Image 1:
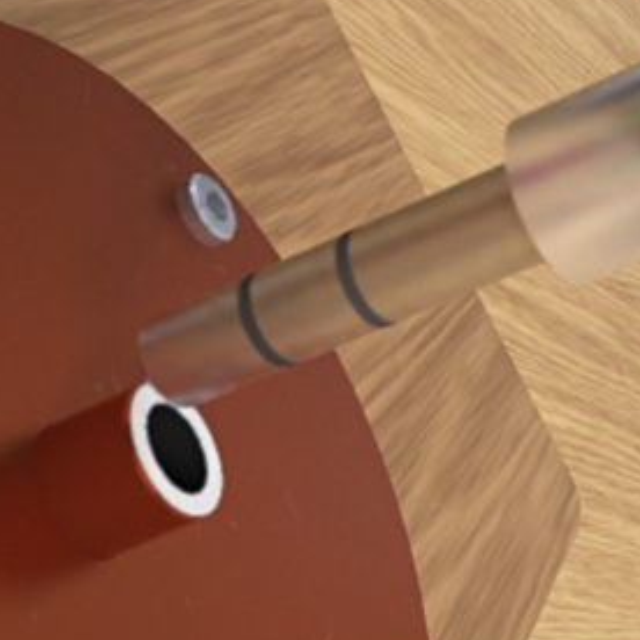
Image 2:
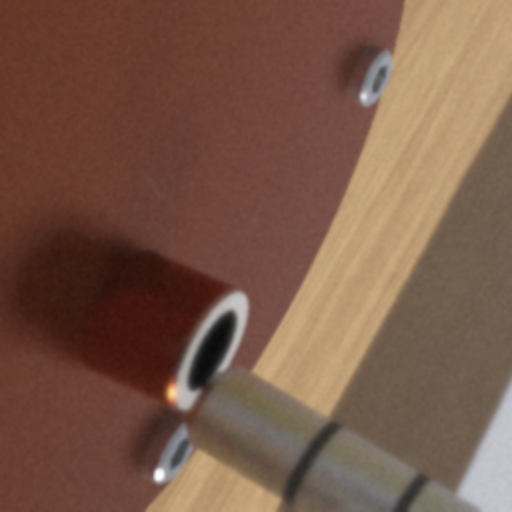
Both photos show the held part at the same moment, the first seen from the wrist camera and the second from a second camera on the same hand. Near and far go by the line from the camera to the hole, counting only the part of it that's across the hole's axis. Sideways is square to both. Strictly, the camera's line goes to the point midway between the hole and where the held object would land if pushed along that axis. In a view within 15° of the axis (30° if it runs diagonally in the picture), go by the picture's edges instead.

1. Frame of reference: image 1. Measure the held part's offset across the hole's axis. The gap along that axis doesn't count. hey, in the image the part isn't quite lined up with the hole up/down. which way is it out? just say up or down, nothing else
up

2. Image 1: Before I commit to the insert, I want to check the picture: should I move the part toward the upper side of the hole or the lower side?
Move it toward the lower side in the picture.

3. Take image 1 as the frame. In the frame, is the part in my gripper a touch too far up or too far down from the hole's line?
up

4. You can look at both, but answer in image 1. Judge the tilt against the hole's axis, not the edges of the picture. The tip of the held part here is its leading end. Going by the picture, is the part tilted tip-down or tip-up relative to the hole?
tip-up

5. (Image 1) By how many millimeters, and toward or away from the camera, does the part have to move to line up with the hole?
3 mm away from the camera.

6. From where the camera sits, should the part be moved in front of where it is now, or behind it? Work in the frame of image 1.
behind

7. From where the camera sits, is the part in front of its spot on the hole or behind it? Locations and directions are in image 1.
in front

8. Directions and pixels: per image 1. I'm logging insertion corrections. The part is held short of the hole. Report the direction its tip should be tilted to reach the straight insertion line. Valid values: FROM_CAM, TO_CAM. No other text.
TO_CAM

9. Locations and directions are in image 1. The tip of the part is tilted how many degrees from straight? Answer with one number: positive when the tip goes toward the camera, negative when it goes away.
-6°

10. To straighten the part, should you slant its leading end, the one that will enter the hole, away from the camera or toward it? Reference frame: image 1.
toward
